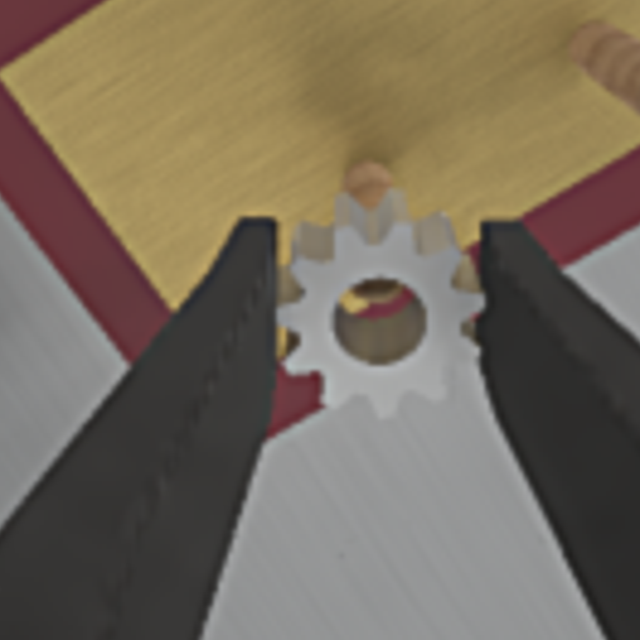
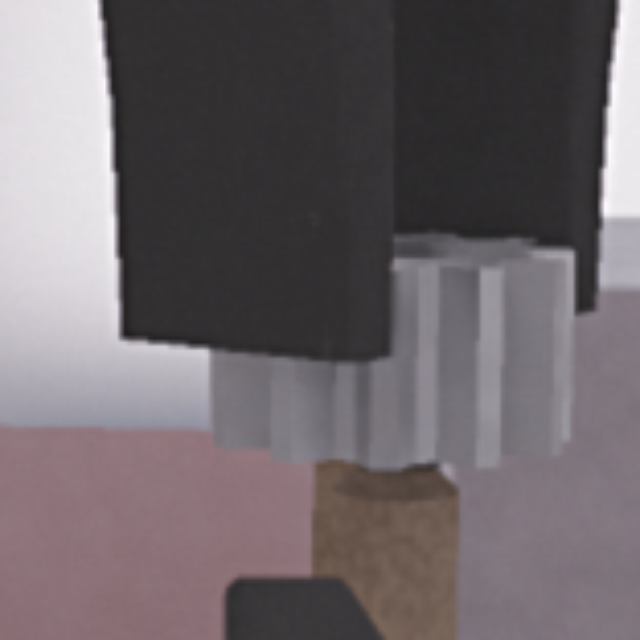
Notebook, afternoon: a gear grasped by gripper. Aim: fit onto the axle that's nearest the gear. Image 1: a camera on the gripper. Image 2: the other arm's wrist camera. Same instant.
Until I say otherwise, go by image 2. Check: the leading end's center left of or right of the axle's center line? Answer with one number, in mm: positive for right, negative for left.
-0.8

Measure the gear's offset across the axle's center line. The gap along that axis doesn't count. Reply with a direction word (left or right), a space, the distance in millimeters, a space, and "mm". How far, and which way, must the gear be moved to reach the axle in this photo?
right 0.8 mm

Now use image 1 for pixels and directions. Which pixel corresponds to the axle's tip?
[377, 277]

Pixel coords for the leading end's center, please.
[375, 279]

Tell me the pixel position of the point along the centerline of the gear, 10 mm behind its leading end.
[377, 304]

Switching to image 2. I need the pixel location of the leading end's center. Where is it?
[387, 438]

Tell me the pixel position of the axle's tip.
[396, 467]

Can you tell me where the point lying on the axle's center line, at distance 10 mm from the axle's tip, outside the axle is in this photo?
[398, 351]

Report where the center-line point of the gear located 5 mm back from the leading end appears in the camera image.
[388, 380]

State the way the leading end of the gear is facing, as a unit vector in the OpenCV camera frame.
[0.00, 0.99, 0.13]

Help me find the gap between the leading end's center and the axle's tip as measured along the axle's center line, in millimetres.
2.5

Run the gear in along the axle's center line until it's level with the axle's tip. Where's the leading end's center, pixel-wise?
[387, 467]

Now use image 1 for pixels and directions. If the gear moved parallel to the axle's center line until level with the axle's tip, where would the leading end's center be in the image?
[374, 273]
